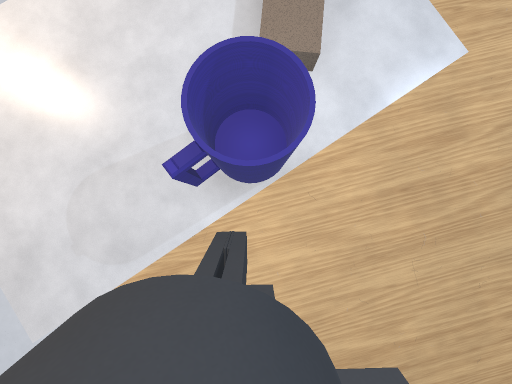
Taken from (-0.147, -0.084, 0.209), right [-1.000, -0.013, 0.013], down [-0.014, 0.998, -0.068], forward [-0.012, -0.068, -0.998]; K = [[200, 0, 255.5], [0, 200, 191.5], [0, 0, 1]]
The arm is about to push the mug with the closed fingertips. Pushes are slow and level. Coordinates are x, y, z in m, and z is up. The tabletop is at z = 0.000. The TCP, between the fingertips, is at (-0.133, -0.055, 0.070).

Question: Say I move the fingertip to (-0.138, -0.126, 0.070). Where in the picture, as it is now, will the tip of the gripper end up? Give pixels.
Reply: (241, 145)

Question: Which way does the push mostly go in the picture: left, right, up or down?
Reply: up

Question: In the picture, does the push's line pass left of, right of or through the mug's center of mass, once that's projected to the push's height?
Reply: Through it

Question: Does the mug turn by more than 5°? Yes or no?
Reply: No

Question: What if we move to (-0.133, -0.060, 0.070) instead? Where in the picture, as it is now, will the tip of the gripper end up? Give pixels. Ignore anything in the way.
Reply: (232, 240)

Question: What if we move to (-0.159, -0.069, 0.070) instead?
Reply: (270, 227)
